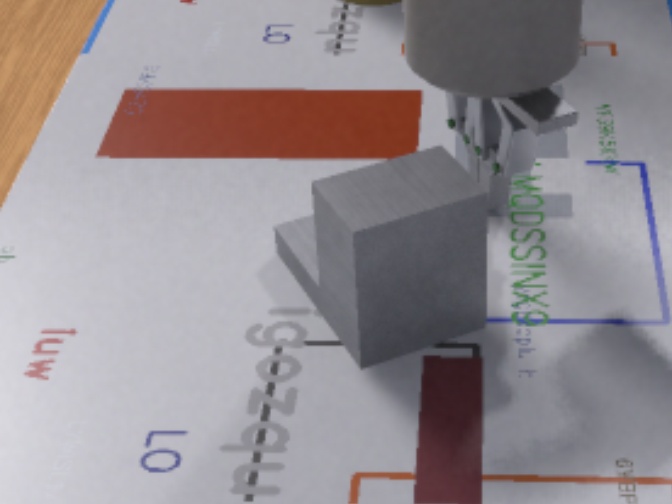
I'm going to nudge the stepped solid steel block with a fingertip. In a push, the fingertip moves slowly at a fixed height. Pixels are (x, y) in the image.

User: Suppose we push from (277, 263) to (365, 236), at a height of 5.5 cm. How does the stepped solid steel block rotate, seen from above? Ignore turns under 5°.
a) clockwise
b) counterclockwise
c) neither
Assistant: b
